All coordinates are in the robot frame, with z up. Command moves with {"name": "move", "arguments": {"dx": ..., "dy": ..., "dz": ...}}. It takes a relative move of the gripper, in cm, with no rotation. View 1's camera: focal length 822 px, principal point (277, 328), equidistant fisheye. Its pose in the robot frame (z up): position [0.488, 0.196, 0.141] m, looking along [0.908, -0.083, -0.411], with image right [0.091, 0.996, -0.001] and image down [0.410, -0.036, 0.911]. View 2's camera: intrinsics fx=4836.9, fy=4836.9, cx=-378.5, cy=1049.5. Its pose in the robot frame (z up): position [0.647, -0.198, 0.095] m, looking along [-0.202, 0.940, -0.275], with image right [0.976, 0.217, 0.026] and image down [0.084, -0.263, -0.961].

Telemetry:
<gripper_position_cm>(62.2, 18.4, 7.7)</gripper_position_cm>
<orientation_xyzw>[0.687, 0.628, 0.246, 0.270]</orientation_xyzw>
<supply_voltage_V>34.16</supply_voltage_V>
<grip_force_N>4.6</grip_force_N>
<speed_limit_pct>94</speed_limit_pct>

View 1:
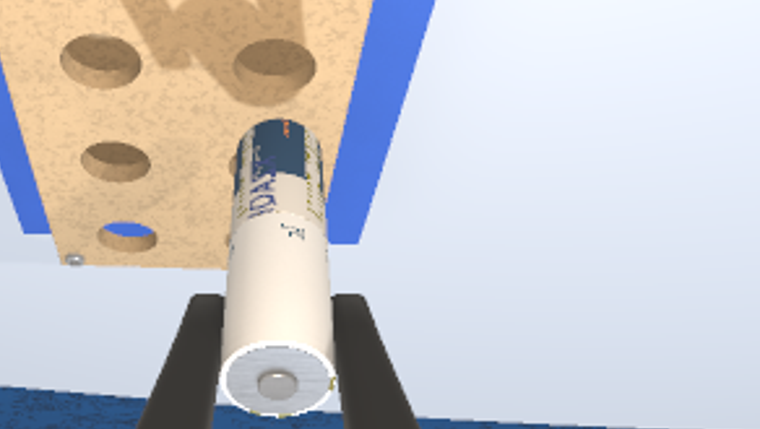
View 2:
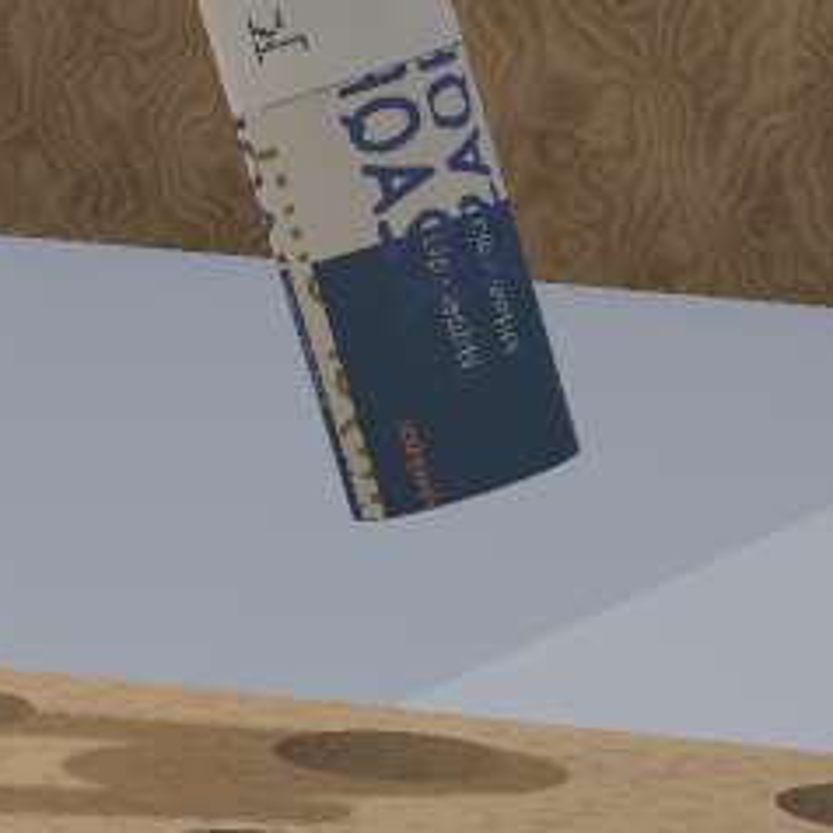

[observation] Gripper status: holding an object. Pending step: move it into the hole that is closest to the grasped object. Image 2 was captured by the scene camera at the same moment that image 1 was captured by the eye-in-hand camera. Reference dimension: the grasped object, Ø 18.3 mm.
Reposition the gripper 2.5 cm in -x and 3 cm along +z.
{"name": "move", "arguments": {"dx": -2.5, "dy": 0.0, "dz": 3.0}}
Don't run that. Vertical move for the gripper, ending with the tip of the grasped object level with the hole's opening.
{"name": "move", "arguments": {"dx": 0.0, "dy": 0.0, "dz": -2.2}}
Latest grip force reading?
4.6 N
